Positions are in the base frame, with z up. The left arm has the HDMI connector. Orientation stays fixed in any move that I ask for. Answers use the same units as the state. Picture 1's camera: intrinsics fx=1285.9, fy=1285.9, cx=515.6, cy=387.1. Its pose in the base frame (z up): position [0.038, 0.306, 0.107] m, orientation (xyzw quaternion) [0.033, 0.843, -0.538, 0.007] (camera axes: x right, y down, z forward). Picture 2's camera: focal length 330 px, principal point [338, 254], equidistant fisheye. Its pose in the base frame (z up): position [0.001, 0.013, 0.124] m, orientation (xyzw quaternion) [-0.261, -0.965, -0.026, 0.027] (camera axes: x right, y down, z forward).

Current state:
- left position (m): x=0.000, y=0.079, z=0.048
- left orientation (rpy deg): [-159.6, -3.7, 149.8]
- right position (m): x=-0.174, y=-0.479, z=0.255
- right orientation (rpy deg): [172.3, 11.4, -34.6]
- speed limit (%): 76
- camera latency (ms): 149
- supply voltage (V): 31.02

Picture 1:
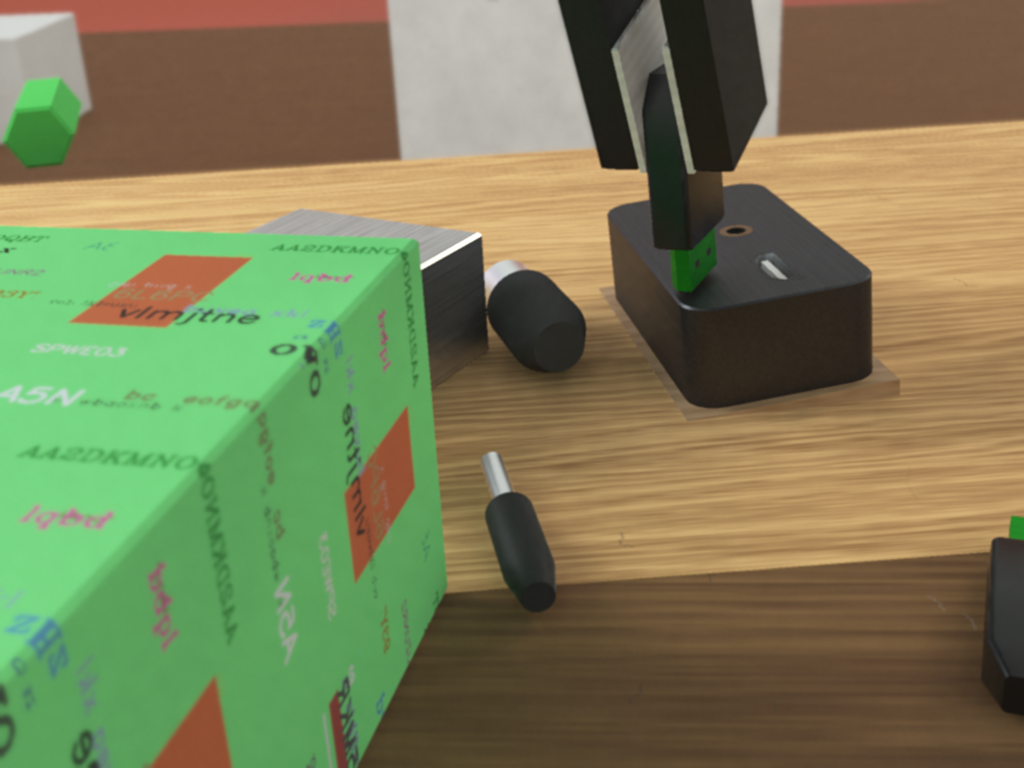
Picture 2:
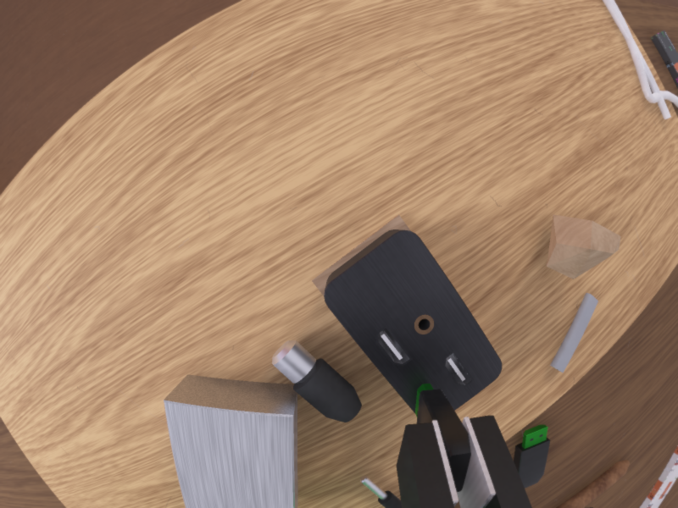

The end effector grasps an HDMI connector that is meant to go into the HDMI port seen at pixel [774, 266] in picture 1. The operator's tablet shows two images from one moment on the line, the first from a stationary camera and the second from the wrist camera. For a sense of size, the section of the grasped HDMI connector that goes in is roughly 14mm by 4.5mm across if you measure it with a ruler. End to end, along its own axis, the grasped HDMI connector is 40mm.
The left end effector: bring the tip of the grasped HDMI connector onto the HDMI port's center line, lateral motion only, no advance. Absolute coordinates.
x=-0.016, y=0.076, z=0.049
